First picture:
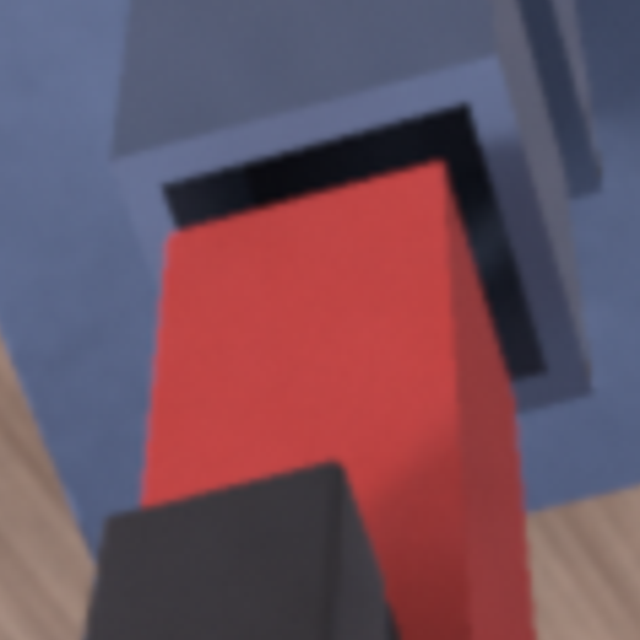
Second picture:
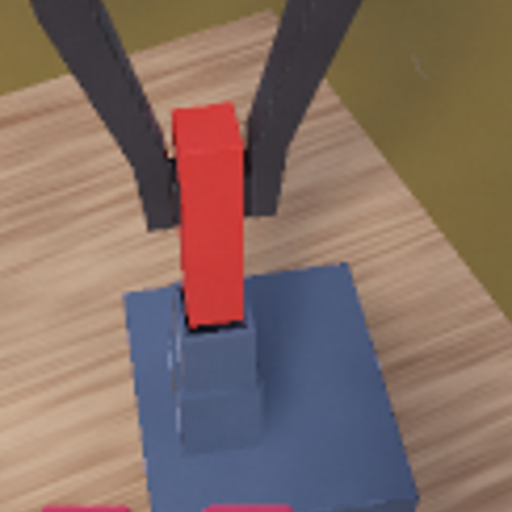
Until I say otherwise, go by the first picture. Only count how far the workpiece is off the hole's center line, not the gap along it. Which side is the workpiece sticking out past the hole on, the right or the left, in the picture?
left
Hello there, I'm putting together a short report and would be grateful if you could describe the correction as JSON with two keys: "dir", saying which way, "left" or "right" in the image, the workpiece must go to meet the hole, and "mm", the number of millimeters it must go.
{"dir": "right", "mm": 1}
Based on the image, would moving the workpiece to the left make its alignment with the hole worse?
Yes
